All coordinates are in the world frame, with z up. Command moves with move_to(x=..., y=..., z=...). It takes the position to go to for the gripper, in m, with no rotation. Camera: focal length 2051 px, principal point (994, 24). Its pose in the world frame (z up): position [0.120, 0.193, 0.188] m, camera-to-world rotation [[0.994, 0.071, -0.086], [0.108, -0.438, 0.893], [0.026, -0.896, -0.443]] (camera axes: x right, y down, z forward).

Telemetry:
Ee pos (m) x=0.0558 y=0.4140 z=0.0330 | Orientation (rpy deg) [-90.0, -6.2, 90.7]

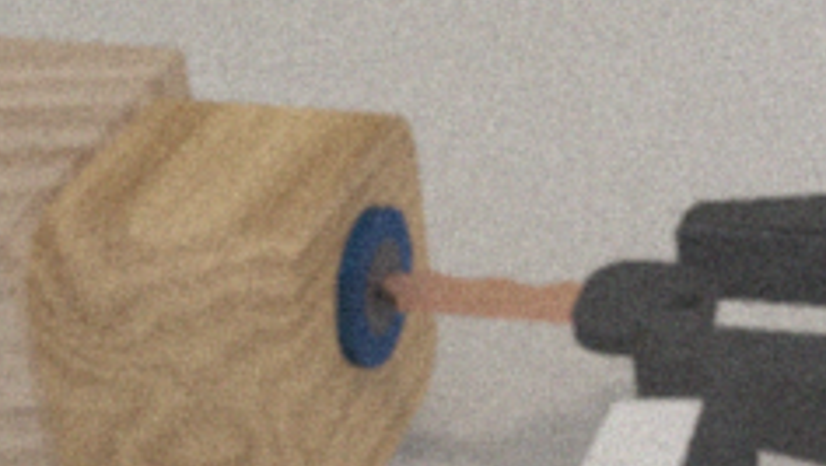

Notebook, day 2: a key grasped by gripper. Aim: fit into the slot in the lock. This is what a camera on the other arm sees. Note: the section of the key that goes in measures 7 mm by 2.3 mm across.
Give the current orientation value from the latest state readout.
[-90.0, -6.2, 90.7]
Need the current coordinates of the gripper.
x=0.0558 y=0.4140 z=0.0330
